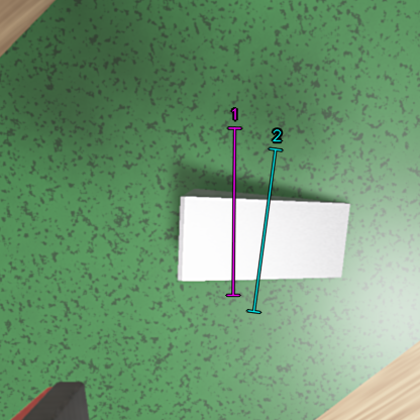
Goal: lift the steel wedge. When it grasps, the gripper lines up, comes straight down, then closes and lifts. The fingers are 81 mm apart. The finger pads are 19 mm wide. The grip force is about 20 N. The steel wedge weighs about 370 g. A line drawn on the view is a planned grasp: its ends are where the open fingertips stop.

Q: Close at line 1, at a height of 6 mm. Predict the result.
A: It's held firmly, and lifts cleanly.
